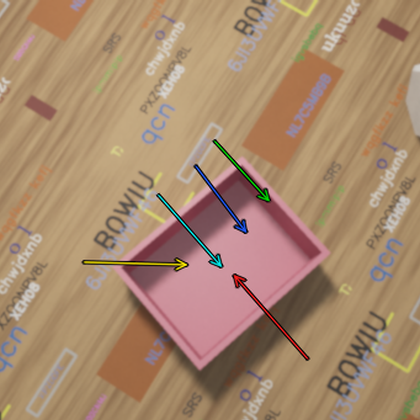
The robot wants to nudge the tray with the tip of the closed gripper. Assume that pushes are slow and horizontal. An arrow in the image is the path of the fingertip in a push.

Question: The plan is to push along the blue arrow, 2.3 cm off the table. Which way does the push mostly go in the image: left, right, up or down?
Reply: down

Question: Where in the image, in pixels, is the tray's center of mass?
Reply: (220, 264)

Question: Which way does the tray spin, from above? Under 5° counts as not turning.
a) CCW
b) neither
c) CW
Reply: c
